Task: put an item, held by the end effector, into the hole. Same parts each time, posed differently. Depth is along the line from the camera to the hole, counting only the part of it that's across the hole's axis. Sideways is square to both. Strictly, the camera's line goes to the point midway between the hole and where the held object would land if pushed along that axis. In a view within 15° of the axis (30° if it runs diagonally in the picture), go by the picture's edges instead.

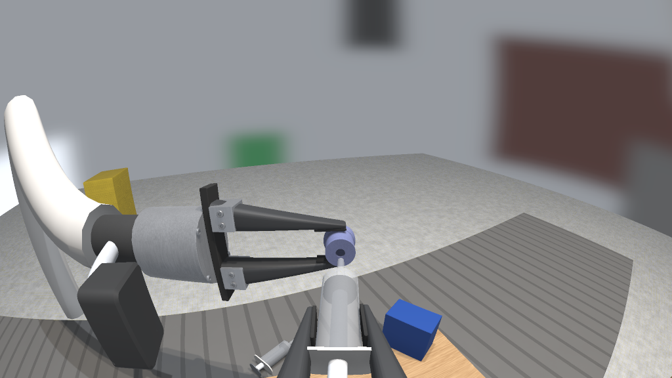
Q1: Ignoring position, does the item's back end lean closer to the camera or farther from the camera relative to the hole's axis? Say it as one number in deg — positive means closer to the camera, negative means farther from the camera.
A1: -10.1

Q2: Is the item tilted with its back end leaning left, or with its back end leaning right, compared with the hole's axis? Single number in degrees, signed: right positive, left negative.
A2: -3.5

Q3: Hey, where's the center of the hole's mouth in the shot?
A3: [340, 253]

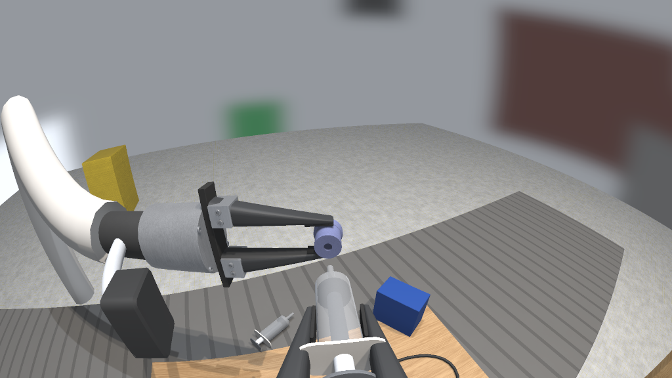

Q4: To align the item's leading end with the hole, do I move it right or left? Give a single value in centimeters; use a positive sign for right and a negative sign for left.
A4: -0.14

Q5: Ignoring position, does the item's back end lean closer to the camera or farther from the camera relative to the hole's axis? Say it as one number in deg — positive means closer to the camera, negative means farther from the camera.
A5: 3.7

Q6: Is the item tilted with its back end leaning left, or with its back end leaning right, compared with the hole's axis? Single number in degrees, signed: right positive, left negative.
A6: 4.0

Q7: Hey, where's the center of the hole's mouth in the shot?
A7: [327, 247]

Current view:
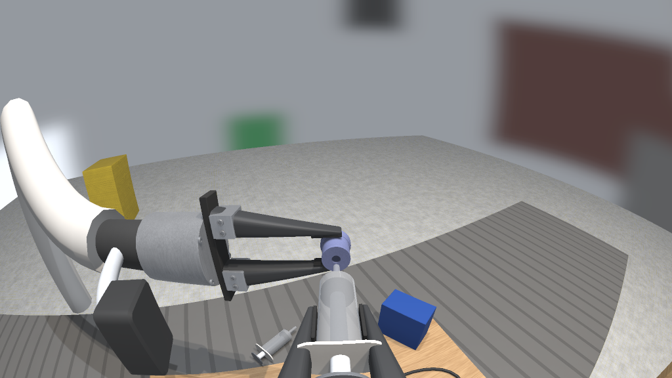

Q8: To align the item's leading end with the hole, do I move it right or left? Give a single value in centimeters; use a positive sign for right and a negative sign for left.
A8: 0.00

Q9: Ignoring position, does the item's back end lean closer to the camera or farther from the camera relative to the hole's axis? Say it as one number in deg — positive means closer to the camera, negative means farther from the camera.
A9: 0.0

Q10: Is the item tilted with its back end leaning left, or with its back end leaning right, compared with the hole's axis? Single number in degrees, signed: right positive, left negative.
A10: 0.0

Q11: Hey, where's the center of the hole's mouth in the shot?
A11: [336, 259]

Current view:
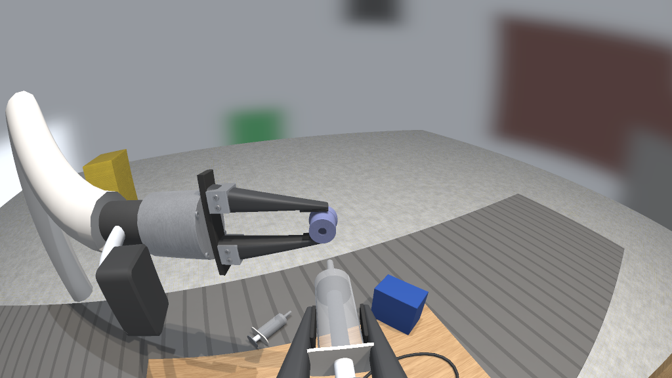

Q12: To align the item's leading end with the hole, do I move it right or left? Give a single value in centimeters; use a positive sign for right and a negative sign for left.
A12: -0.54

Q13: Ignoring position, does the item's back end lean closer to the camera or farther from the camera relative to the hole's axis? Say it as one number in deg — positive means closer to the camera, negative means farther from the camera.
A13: -3.4

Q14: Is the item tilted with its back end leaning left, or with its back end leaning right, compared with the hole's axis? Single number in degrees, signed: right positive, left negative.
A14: 4.4

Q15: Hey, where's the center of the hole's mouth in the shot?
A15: [322, 231]

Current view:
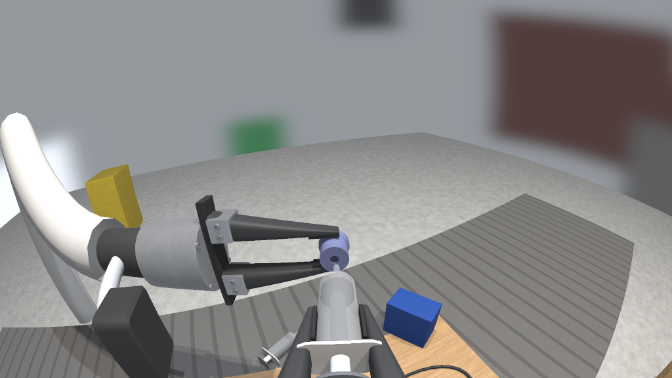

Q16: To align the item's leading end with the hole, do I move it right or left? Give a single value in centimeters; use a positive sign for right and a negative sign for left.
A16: -0.11

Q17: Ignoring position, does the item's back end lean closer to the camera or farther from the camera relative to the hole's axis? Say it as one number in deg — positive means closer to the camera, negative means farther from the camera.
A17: 0.0

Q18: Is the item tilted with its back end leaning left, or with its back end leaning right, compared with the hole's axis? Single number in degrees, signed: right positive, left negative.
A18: 0.0

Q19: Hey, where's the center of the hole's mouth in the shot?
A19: [334, 259]

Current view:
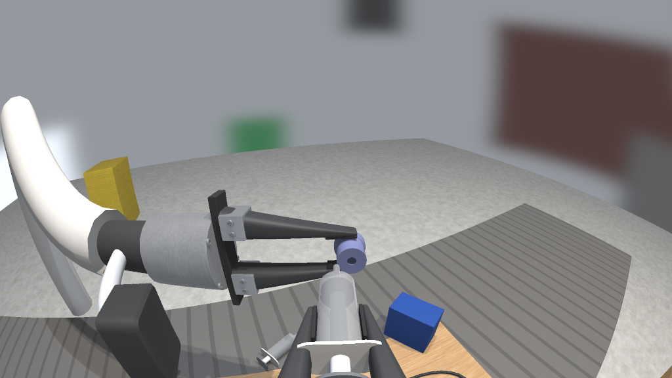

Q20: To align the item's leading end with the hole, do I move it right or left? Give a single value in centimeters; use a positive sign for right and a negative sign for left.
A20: 0.98

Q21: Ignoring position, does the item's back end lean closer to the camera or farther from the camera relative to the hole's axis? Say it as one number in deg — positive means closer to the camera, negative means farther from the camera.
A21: -0.7

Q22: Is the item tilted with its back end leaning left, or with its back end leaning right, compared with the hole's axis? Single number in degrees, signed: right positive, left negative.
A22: 0.1

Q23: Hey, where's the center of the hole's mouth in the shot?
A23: [351, 261]

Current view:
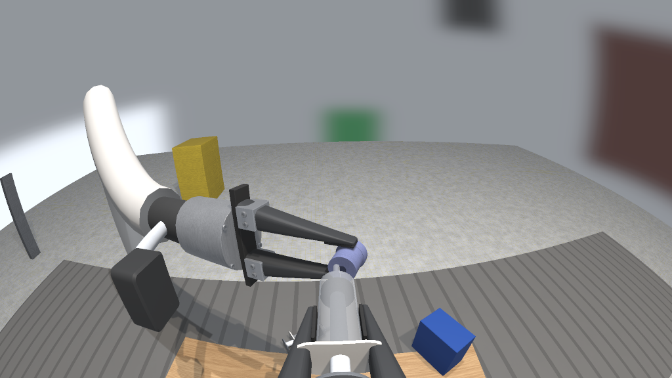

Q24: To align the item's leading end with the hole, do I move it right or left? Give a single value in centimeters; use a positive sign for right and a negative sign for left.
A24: 0.39

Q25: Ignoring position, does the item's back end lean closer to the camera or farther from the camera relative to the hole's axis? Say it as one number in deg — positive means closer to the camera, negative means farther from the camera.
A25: 10.1

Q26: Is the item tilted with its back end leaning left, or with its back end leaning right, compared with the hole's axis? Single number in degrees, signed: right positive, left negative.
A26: 18.6

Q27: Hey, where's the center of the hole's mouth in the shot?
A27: [341, 269]

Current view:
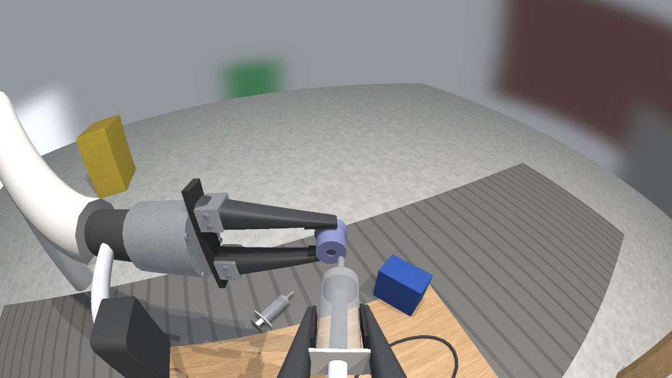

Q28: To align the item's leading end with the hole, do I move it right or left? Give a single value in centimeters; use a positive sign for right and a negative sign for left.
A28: -0.58

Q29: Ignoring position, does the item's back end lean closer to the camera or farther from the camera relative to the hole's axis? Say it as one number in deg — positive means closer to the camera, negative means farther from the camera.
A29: 4.3

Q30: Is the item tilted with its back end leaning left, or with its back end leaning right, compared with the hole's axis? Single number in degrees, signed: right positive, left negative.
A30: -3.2

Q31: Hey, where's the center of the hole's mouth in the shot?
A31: [331, 253]
